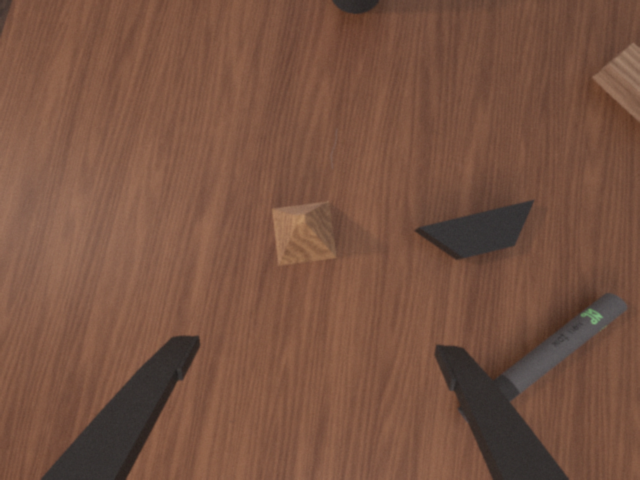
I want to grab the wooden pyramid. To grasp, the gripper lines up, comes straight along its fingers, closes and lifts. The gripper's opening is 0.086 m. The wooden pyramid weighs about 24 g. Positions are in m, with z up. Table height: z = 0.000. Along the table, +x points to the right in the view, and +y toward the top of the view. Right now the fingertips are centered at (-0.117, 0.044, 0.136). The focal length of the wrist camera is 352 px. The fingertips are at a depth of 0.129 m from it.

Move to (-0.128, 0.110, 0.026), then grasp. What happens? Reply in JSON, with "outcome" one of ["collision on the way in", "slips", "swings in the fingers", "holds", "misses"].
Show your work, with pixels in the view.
Open fingertips: (241, 222) and (363, 226)
Their height above the table: 0.026 m
Way in: clear.
The fingers overlap it by 0.021 m from their tips.
Width at the pads: 0.026 m
Once gripped, the pads press on it about 20° from head-on.
Weight: about 24 g
Center of mass: (303, 229)
The pads can hold that.
Answer: {"outcome": "holds"}
